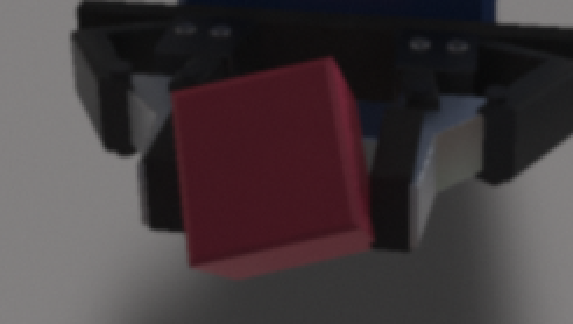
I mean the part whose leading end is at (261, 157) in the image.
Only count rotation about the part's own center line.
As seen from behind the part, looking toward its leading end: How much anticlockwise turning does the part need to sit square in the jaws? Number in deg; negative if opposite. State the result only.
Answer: 16

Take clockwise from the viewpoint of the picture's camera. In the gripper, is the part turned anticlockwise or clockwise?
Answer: Anticlockwise

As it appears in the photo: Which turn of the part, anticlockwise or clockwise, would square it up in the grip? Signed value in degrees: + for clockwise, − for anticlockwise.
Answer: 16

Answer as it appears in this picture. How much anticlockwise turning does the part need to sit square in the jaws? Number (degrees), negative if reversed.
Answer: -16

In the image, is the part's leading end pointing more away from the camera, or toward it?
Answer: Toward
